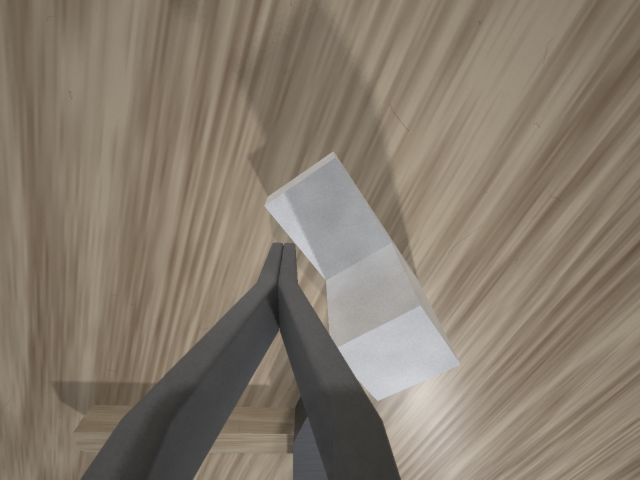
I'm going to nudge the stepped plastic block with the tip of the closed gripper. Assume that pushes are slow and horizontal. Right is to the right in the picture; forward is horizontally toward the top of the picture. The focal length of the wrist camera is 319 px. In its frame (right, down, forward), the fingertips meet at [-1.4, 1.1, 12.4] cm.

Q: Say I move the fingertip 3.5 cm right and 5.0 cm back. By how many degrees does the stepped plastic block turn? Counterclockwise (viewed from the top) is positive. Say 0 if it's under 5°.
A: 35

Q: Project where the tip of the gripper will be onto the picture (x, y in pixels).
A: [366, 357]

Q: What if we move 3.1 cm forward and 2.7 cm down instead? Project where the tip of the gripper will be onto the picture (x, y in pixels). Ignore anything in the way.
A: [285, 168]

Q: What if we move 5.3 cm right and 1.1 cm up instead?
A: [429, 281]

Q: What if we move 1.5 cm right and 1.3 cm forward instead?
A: [322, 238]

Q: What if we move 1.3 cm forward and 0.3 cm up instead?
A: [282, 241]
